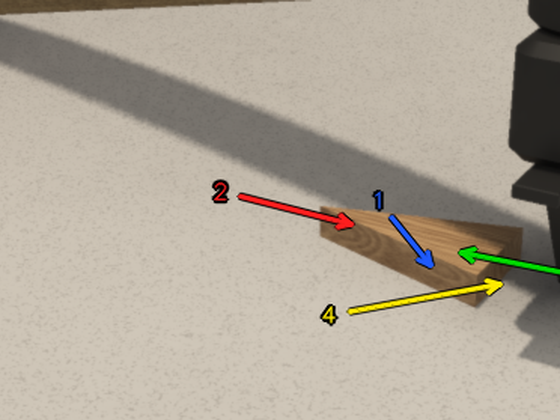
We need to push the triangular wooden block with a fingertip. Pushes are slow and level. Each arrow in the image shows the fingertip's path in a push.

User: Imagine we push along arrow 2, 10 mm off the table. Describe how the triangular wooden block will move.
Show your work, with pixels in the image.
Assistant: The push goes from [240, 196] to [350, 224].
In the image, it goes mostly right.
The center of mass is at [437, 250]. Projected to the push's height, it's at [437, 245].
The push's line passes through the center of mass.
Pushing right, through the center of mass, slides it with almost no turn.
Answer: It slides along with almost no turn.
